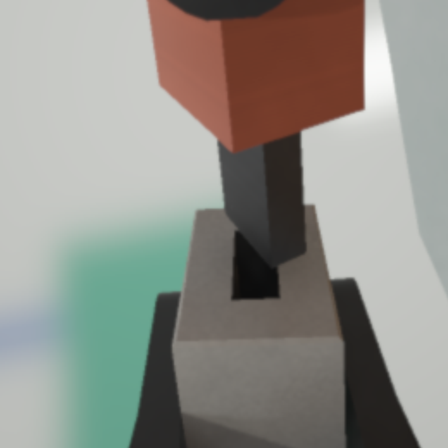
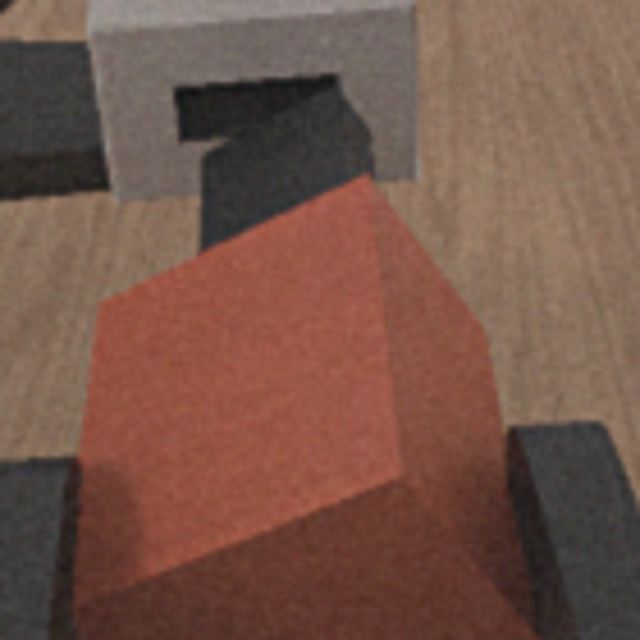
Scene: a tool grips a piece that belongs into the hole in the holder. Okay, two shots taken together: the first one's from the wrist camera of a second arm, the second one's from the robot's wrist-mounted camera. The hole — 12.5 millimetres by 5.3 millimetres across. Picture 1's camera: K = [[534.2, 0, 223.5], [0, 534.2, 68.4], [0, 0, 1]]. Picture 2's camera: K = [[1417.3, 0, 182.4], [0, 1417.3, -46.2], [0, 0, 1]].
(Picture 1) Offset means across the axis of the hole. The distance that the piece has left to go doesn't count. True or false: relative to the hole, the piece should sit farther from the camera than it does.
False
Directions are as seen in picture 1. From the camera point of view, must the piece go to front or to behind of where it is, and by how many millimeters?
To front, 1.8 mm
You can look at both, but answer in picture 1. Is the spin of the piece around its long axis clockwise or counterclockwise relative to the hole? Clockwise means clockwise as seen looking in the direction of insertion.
Counterclockwise
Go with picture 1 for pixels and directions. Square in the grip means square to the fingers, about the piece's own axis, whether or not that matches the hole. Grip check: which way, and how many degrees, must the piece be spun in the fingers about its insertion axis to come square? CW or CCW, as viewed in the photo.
CW 28°
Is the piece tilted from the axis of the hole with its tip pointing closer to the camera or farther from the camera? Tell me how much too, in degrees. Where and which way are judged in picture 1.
Farther, 2°
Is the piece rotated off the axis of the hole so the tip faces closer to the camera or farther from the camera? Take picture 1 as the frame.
Farther
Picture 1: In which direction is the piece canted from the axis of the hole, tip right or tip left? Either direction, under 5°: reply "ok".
ok
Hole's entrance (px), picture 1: (255, 261)
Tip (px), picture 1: (263, 234)
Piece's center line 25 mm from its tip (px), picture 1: (247, 36)
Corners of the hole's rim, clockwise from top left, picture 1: (234, 230), (275, 228), (280, 298), (231, 300)
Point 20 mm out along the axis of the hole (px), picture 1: (243, 105)
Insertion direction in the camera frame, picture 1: [0.08, 0.95, 0.31]
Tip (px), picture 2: (285, 139)
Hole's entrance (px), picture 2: (258, 108)
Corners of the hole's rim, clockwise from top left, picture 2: (172, 86), (341, 72), (343, 130), (179, 143)
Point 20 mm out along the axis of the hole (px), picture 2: (274, 298)
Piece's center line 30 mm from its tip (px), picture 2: (296, 469)
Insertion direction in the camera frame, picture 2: [0.00, -0.50, 0.86]
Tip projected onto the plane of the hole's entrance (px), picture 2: (283, 118)
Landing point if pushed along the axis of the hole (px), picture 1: (264, 251)
